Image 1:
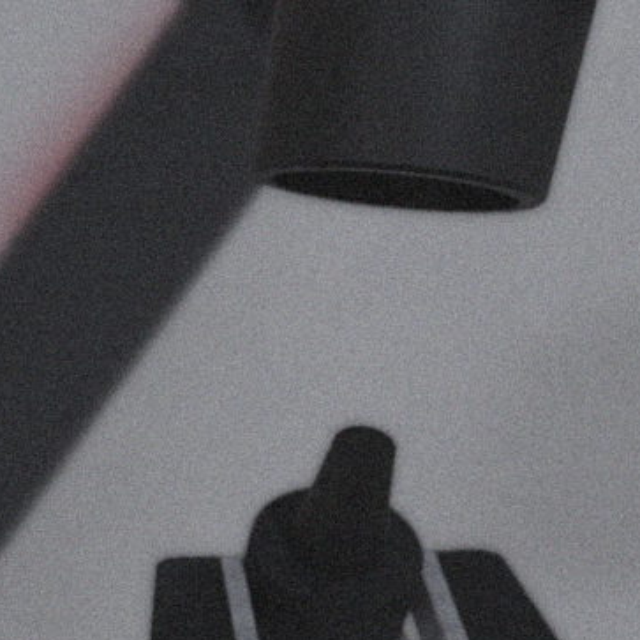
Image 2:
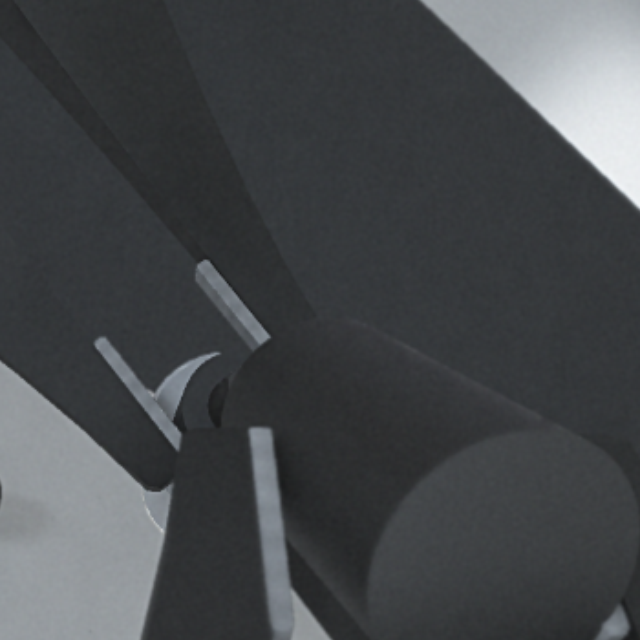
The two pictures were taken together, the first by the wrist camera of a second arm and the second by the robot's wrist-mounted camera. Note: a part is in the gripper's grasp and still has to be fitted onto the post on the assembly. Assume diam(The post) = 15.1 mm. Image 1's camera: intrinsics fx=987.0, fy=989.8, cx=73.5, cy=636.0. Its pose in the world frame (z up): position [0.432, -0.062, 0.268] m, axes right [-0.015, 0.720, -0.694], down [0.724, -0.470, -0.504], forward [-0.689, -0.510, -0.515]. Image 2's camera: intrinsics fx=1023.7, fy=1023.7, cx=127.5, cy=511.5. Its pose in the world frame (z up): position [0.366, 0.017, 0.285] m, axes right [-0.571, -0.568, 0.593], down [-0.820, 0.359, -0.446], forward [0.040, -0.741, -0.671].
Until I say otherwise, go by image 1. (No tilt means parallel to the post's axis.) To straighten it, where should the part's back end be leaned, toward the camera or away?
It should be leaned toward the camera.

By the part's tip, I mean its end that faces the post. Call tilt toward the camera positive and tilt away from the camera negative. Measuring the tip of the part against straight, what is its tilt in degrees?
+33°

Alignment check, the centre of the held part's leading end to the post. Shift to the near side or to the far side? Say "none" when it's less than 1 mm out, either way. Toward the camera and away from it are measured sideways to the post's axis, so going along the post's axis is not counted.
near side

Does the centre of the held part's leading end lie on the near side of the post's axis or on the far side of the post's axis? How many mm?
7.9 mm to the far side
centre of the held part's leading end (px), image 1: (391, 192)
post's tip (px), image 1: (364, 444)
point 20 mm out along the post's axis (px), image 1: (447, 159)
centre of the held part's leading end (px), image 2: (318, 417)
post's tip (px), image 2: (249, 384)
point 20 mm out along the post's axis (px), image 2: (273, 326)
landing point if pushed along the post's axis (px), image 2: (295, 447)
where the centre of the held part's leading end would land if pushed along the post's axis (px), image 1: (345, 373)
